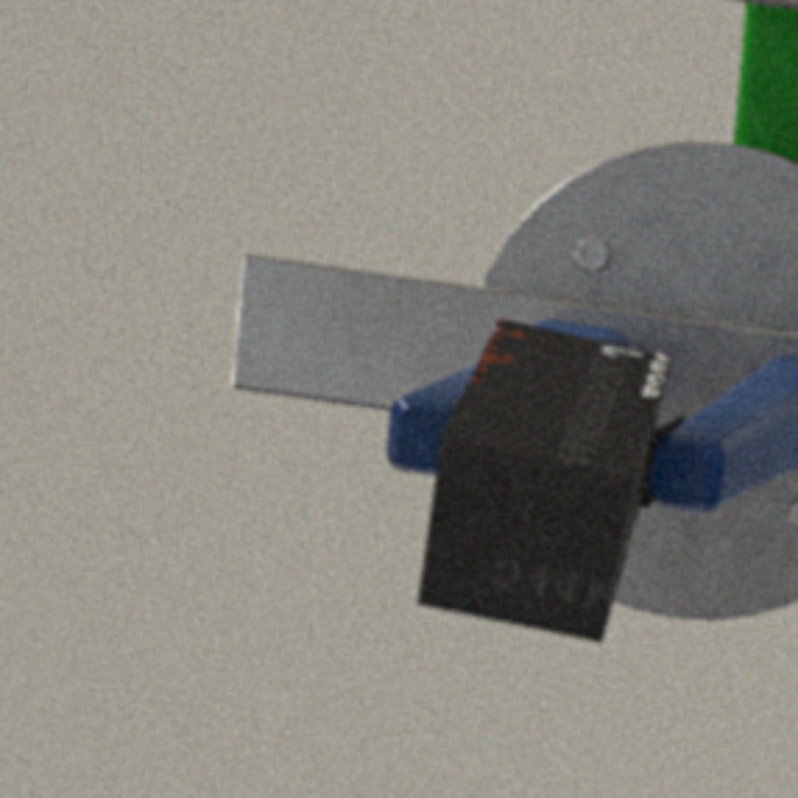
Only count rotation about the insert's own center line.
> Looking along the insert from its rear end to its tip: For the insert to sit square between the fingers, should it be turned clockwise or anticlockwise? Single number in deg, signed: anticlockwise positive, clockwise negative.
-5.7
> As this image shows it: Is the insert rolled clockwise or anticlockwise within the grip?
clockwise
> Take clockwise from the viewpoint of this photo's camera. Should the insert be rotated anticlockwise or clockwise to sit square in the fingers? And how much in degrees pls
5.7° anticlockwise
